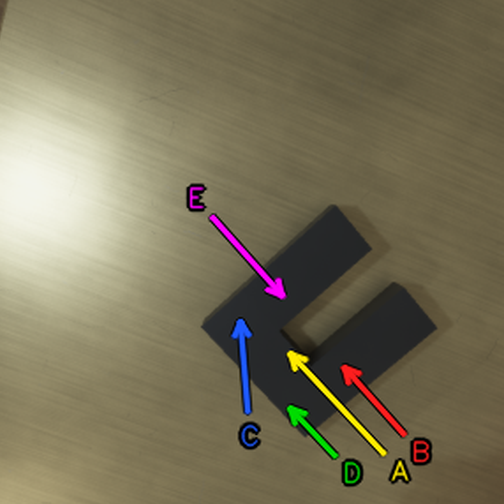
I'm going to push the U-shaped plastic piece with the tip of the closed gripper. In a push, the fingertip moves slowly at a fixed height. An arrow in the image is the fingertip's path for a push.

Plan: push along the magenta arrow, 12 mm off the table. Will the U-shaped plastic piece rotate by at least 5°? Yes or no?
No
